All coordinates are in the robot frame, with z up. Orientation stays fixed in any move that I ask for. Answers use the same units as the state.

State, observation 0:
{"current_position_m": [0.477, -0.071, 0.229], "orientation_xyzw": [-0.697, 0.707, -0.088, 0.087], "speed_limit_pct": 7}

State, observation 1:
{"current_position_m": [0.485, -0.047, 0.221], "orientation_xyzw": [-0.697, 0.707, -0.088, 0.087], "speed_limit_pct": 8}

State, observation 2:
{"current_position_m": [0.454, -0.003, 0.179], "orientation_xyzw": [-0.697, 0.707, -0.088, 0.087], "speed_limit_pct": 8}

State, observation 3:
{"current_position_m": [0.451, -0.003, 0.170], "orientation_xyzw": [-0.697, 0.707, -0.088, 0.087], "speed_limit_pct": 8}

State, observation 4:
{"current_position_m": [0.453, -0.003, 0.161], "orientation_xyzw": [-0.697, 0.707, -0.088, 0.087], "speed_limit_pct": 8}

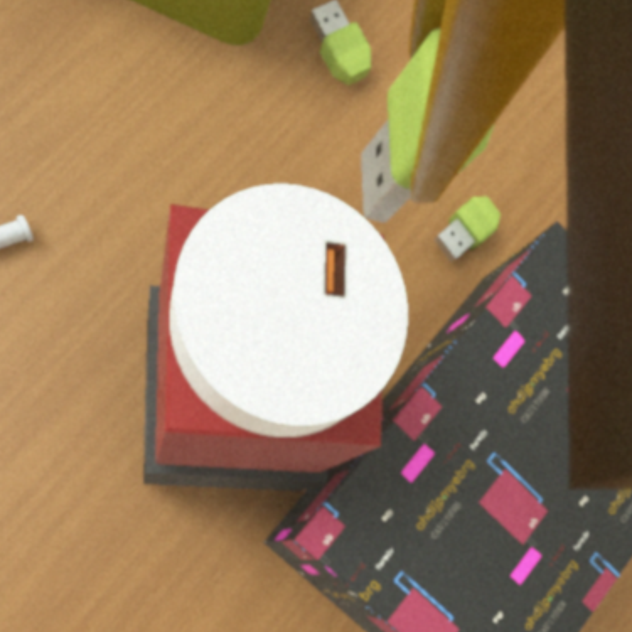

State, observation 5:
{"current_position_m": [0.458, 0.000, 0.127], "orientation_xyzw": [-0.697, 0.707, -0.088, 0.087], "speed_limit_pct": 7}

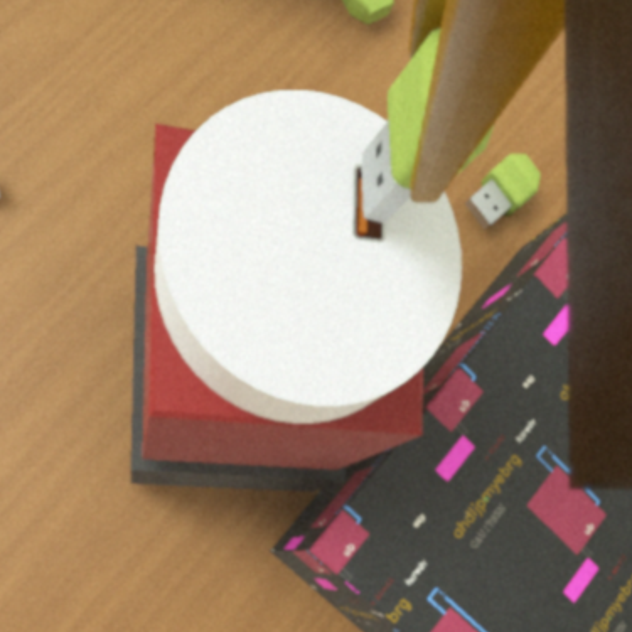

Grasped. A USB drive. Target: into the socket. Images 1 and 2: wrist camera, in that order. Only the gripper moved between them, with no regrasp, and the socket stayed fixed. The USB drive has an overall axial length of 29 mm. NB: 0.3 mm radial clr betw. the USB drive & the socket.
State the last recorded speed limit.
7%
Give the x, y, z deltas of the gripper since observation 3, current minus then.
[0.007, 0.003, -0.043]
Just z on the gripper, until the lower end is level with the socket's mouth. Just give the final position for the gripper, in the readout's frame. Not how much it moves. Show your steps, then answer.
Now at [0.458, 0.000, 0.127]
Move by [0.000, 0.000, -0.002]
x: 0.458 + 0.000 = 0.458
y: 0.000 + 0.000 = 0.000
z: 0.127 - 0.002 = 0.125
=> [0.458, 0.000, 0.125]
